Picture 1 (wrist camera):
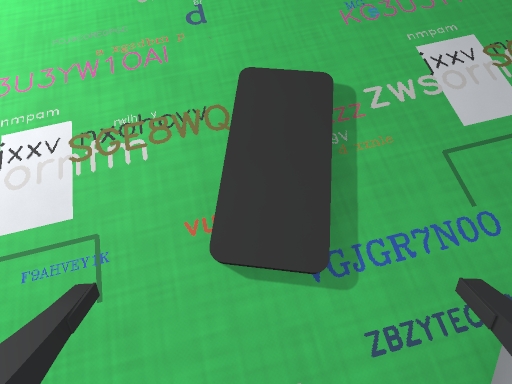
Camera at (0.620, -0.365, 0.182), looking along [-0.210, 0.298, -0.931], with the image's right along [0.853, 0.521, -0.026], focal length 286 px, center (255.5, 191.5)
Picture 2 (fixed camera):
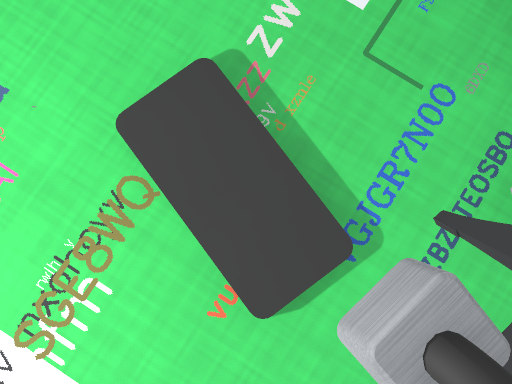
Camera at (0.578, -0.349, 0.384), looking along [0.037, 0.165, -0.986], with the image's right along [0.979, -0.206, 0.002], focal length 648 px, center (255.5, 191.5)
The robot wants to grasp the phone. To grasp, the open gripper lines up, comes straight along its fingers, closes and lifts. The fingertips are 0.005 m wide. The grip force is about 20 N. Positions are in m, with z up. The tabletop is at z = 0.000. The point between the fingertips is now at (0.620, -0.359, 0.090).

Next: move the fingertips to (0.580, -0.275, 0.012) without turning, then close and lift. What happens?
The fingers miss it, and close on air.
